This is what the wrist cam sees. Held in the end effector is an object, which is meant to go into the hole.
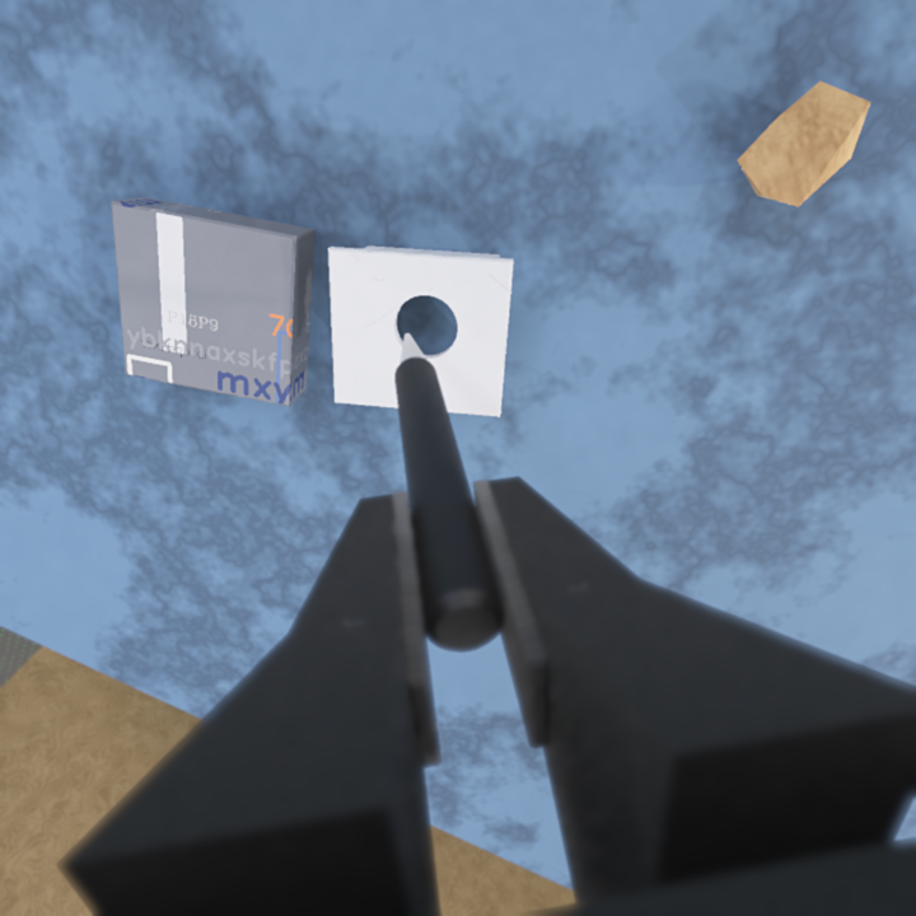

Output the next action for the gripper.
Swing the object's rear end 14 deg to the left and 3 deg toward the top of the picture, pivoting on its tip. Then guide it straight in.
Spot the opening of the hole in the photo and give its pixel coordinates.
(425, 327)
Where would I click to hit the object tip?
(407, 336)
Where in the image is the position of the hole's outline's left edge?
(394, 326)
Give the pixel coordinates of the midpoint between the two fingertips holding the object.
(443, 521)
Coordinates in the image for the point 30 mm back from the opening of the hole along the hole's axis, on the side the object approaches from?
(399, 370)
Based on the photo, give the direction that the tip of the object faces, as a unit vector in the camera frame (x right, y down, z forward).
[-0.13, -0.48, 0.87]
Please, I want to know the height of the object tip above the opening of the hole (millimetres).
11.4 mm
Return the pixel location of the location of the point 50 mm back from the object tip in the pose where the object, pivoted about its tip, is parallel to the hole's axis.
(338, 438)
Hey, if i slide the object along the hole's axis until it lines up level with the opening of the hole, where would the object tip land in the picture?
(417, 322)
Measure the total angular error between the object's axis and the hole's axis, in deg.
14 deg
